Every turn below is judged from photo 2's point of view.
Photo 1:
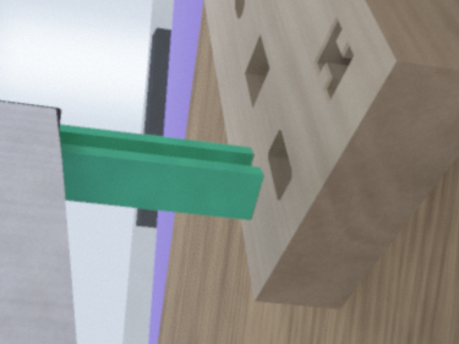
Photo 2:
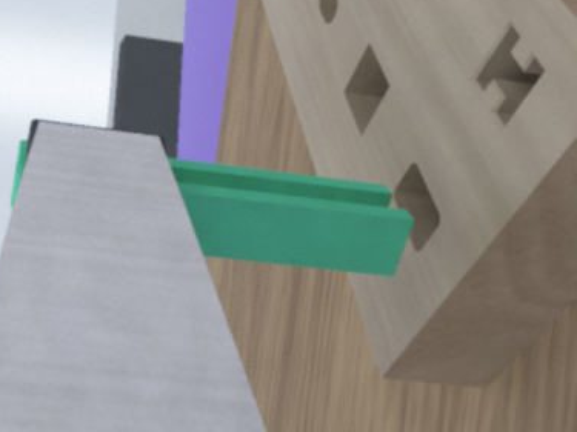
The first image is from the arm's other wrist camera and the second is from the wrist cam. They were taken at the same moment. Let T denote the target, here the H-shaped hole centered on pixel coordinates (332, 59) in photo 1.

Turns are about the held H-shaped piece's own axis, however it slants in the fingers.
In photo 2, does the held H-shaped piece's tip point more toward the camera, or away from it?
Away
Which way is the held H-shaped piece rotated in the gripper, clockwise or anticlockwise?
Anticlockwise
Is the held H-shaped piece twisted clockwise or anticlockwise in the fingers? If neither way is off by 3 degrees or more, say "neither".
Anticlockwise
